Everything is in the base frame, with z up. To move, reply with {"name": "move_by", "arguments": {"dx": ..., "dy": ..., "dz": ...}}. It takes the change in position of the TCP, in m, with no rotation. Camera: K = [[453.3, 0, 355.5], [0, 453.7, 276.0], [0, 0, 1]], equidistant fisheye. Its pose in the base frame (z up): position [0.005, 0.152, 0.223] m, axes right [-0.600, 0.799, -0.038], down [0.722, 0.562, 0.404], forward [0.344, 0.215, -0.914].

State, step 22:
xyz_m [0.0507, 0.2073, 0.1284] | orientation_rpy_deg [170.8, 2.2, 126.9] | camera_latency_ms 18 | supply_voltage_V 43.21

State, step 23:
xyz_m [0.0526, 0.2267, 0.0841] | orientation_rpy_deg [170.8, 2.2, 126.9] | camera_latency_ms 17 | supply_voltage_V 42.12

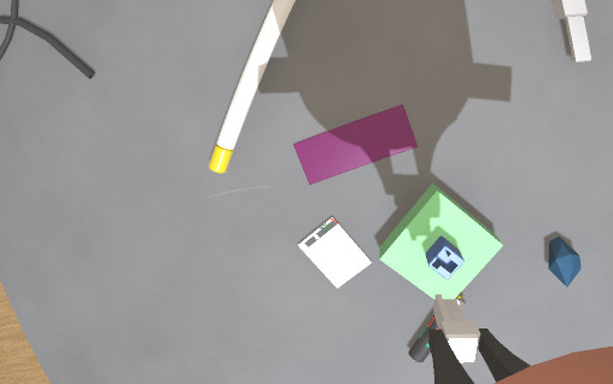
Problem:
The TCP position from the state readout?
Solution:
[0.0526, 0.2267, 0.0841]
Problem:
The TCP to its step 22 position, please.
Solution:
{"name": "move_by", "arguments": {"dx": -0.0019, "dy": -0.0194, "dz": 0.0443}}
